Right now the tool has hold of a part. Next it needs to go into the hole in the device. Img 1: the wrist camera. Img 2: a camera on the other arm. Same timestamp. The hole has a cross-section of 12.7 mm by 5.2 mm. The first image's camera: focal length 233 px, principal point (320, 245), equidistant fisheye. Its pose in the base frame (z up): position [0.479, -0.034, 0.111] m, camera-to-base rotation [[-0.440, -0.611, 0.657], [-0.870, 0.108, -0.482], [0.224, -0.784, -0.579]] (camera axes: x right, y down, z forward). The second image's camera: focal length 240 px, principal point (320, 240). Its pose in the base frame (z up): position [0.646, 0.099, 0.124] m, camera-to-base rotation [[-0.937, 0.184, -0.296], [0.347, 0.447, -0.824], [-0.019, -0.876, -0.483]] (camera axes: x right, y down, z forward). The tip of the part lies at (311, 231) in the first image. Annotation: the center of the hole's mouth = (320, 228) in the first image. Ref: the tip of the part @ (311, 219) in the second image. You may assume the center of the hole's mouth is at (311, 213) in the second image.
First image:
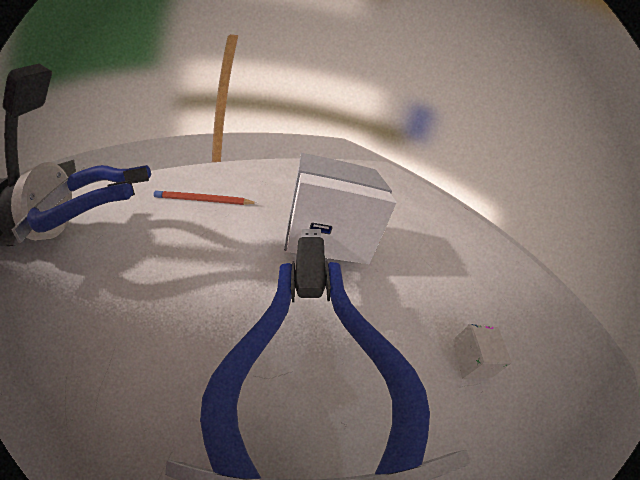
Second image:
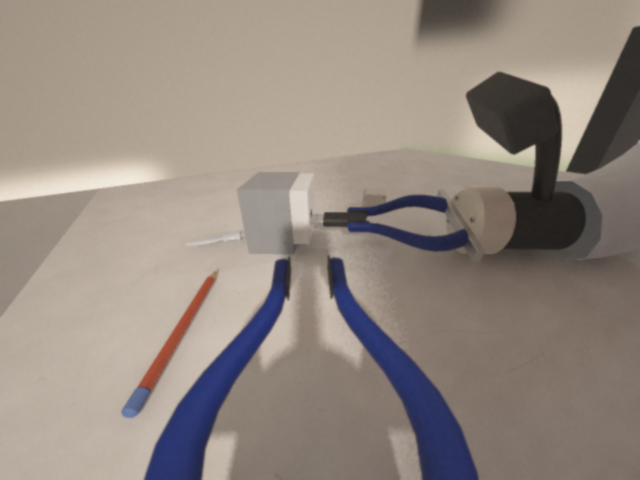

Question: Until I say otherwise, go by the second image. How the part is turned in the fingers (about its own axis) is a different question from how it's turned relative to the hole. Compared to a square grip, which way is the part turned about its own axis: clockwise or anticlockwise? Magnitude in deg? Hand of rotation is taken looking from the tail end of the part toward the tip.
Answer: 0°
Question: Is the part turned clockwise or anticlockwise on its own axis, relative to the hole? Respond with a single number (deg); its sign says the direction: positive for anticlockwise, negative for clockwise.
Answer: 12
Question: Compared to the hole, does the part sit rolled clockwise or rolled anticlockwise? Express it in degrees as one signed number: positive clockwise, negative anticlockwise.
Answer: -12
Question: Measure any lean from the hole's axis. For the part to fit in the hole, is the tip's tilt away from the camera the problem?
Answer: Yes
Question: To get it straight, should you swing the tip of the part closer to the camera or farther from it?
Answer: closer
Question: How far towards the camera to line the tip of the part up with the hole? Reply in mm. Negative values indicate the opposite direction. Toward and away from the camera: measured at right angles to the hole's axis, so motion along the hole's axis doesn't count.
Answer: -3.6
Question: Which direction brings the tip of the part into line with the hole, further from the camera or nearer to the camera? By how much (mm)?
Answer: 3.6 mm further
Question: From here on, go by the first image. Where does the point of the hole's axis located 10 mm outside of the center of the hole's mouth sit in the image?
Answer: (321, 237)
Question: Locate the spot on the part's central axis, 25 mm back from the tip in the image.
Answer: (310, 256)
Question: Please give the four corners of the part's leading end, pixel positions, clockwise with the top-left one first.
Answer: (301, 228), (320, 228), (320, 234), (302, 234)
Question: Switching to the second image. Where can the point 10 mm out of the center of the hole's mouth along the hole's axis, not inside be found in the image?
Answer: (321, 213)
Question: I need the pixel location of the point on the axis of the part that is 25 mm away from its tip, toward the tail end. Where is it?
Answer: (337, 219)
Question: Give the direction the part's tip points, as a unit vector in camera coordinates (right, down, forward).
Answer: [-0.99, -0.03, 0.10]
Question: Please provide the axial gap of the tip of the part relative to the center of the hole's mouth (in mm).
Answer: 0.5
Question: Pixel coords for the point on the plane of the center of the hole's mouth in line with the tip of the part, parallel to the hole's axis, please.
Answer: (310, 219)
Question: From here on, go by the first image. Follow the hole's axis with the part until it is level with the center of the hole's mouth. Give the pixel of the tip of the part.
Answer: (311, 231)
